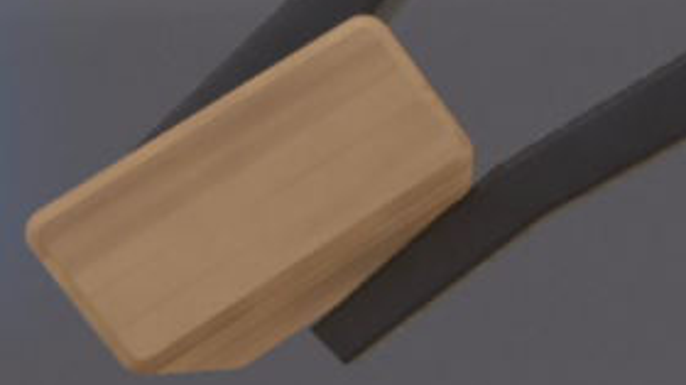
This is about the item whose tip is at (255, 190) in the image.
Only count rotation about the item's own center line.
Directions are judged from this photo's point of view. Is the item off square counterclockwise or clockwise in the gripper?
Clockwise
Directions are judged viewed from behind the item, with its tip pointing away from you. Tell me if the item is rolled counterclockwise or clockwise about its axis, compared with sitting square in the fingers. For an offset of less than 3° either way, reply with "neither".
Counterclockwise
